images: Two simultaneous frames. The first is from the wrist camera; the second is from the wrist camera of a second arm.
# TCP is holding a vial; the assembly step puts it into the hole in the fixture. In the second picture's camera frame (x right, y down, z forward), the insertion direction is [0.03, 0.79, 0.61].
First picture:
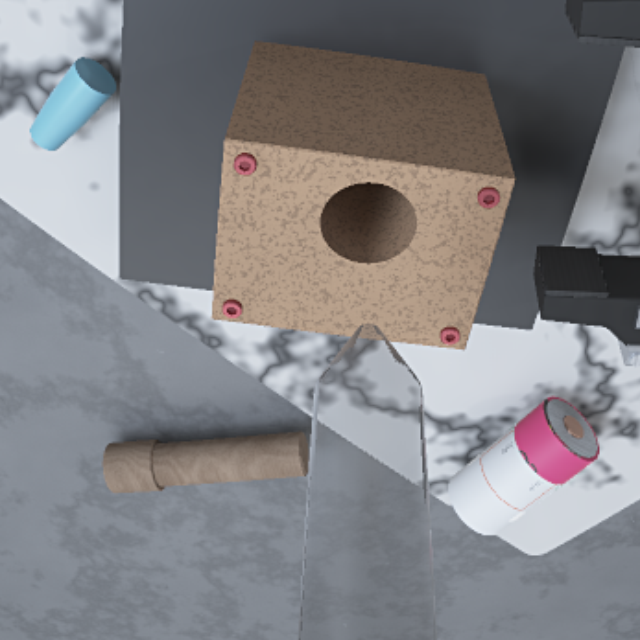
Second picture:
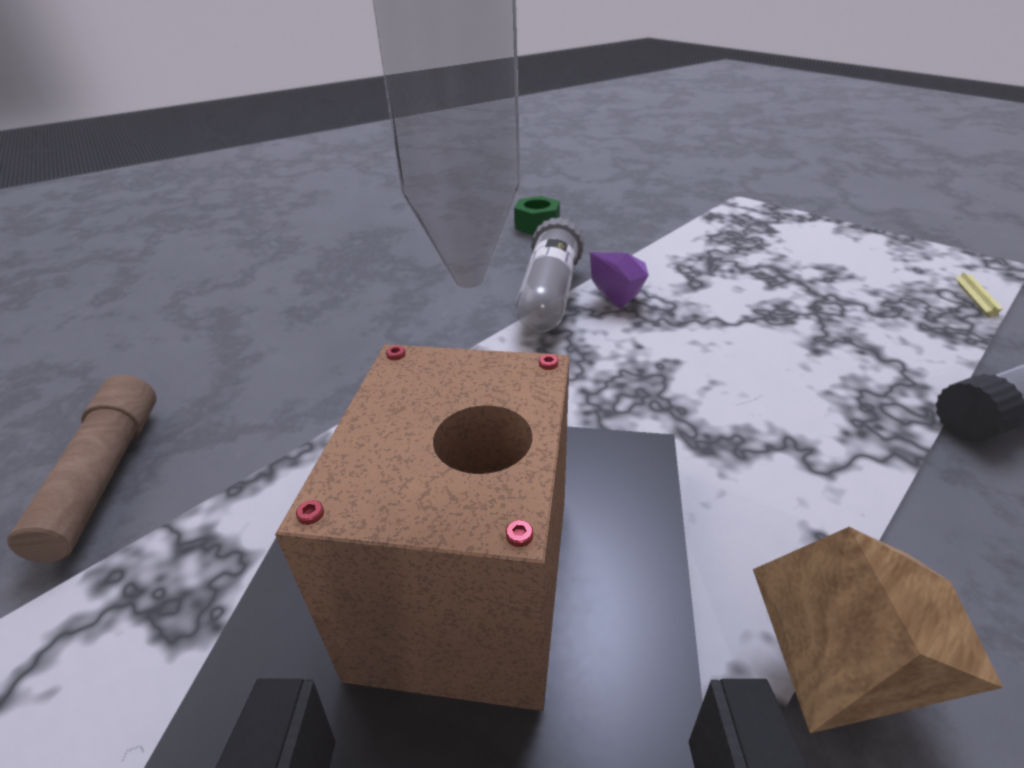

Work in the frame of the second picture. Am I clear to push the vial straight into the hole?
Yes. It's lined up and straight, so slide it straight in.
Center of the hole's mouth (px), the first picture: (368, 224)
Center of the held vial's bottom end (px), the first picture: (368, 333)
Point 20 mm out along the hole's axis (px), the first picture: (368, 272)
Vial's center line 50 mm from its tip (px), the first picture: (368, 526)
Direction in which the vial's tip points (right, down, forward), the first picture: [0.00, -0.59, 0.81]
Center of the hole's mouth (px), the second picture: (482, 437)
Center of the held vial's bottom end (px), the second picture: (469, 281)
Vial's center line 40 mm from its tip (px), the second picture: (448, 45)
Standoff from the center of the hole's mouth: 0.041 m
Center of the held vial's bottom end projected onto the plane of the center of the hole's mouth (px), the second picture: (482, 437)
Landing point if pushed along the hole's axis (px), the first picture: (368, 224)
